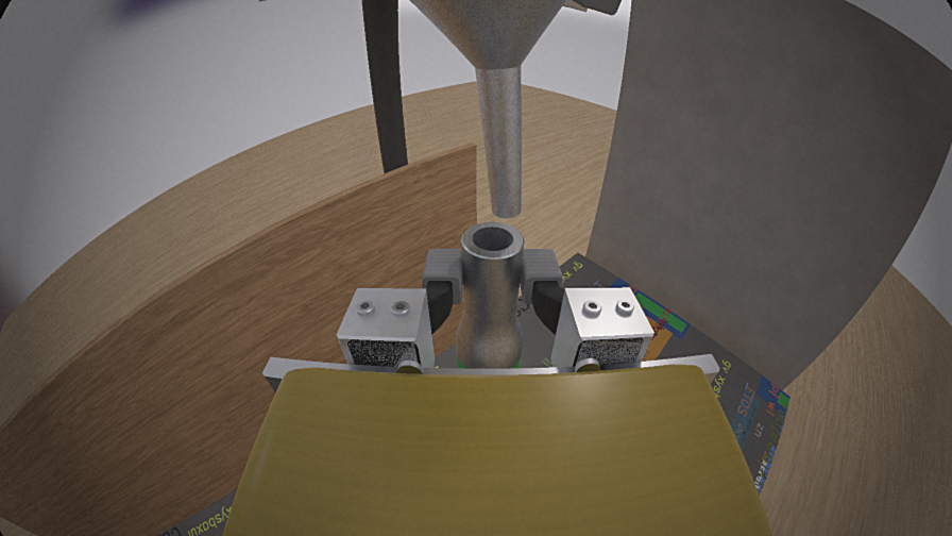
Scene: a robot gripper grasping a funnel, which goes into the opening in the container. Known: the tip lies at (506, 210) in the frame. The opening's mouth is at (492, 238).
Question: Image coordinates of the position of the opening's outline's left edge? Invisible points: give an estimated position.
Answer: (472, 237)

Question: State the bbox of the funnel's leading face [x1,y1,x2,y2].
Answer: [492, 202, 521, 218]

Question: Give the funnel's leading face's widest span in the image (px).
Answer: 29

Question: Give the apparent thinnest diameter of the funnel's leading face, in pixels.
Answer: 16

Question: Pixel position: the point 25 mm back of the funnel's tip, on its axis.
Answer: (502, 126)

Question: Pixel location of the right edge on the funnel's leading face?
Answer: (521, 209)

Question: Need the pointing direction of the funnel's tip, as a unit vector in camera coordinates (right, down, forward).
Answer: [0.09, 0.72, 0.69]

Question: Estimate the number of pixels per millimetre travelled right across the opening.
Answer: 3.5

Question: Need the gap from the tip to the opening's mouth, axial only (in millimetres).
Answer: 7.0

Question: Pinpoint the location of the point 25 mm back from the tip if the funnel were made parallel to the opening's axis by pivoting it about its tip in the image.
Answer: (510, 125)

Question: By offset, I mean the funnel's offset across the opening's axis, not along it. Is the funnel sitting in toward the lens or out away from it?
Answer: out

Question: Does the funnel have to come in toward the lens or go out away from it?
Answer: in

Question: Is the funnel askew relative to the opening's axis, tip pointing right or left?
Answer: right

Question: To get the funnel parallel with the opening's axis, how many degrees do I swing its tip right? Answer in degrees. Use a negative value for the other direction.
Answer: -5

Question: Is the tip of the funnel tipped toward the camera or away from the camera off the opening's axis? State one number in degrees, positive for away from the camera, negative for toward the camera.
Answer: +2

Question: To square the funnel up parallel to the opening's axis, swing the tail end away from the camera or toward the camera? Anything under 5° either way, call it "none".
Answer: none
